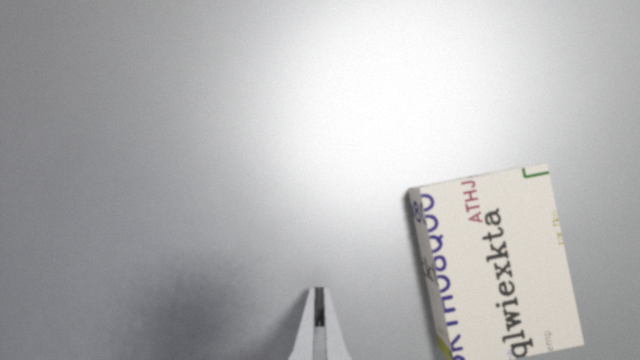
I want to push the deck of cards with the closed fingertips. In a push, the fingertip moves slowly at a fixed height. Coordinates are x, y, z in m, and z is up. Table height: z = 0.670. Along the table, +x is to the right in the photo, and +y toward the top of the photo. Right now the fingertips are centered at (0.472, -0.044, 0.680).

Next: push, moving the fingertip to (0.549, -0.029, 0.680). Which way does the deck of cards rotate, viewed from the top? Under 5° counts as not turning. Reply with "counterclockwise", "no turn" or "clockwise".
no turn
